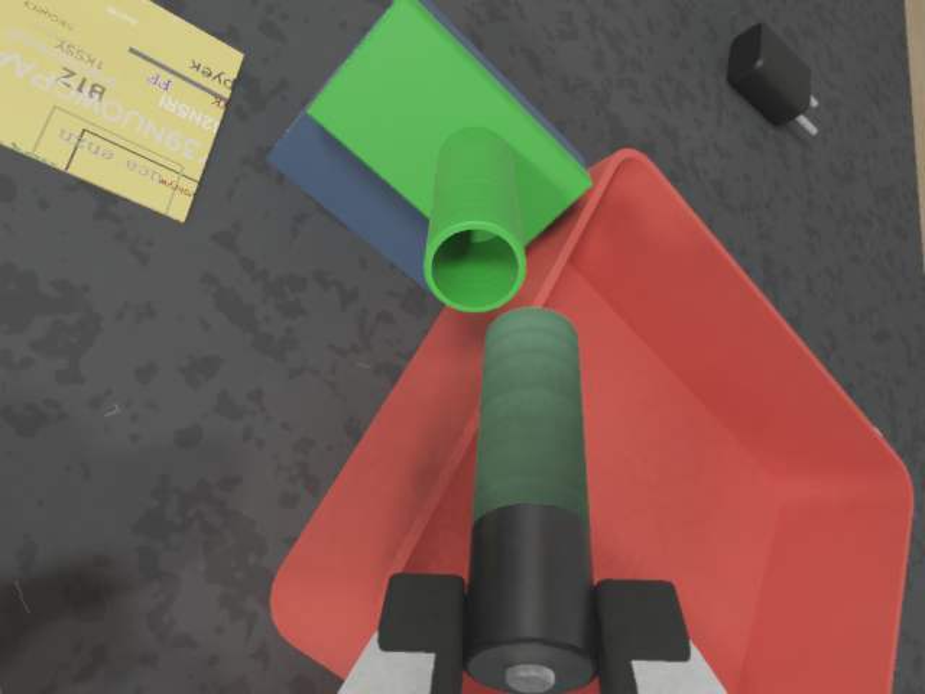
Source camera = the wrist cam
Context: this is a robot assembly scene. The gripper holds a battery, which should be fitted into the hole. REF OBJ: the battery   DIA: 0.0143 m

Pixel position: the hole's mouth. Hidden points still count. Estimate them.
(474, 269)
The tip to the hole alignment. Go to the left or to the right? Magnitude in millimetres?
Left, 8.5 mm
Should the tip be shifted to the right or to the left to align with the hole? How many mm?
Left, 8.5 mm
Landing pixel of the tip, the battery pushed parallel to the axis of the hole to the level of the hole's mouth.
(524, 284)
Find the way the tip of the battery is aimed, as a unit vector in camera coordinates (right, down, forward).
[0.07, -0.69, 0.72]
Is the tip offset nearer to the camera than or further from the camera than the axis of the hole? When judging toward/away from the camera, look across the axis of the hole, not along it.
Further
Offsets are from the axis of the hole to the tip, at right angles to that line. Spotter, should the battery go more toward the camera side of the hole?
Yes
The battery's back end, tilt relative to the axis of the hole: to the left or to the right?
Left
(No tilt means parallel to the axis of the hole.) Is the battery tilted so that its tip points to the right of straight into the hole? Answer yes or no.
yes
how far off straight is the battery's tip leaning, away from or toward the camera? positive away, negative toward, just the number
-10°
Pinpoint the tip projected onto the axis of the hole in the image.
(474, 323)
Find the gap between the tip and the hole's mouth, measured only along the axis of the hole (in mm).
17.9 mm
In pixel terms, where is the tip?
(531, 340)
